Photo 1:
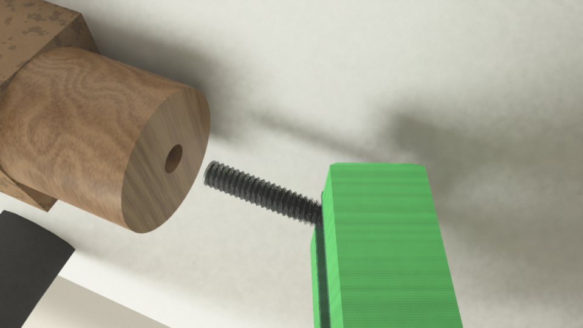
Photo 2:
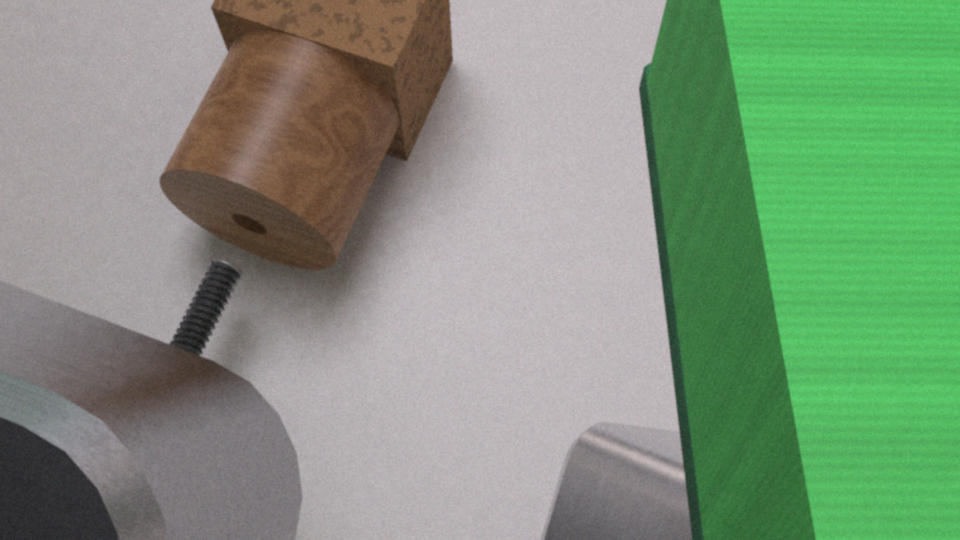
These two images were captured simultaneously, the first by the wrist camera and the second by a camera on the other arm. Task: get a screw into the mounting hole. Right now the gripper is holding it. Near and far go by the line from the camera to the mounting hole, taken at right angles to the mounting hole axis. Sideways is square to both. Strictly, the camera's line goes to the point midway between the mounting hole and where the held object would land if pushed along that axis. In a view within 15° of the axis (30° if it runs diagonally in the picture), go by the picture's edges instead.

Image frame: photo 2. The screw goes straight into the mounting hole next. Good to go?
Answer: Yes. It's lined up and straight, so slide it straight in.
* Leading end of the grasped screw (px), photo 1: [209, 172]
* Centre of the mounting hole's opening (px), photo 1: [173, 158]
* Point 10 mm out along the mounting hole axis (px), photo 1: [214, 174]
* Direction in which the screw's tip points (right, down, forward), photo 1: [-0.93, -0.34, 0.16]
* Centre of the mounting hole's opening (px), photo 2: [249, 224]
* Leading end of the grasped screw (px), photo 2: [227, 266]
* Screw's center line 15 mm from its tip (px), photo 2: [188, 342]
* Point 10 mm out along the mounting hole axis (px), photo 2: [224, 272]
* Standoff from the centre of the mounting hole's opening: 8.7 mm
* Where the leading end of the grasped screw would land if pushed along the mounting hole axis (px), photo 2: [249, 224]
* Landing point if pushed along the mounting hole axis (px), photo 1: [174, 158]
